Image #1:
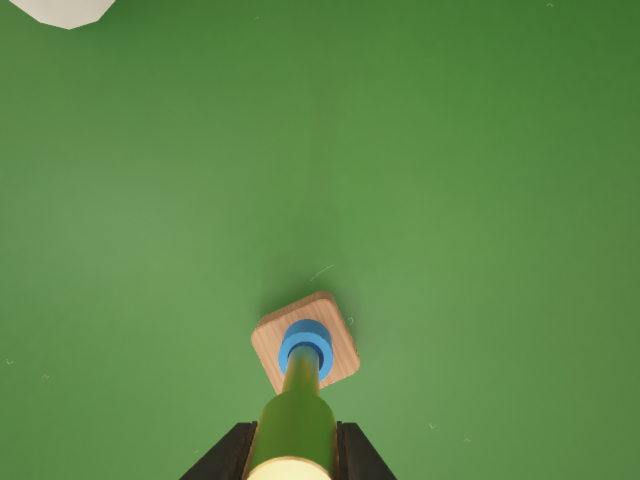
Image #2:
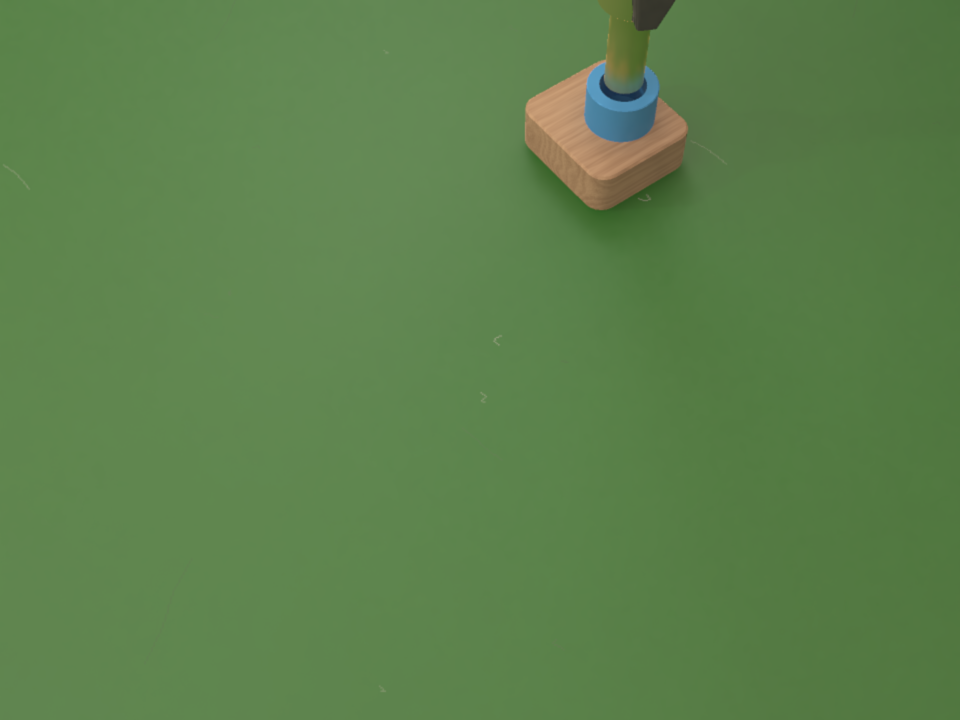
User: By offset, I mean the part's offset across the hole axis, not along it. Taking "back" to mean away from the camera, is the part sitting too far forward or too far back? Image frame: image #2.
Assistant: too far back
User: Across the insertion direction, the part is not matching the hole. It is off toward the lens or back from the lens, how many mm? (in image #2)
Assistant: Back from the lens, 1.0 mm.
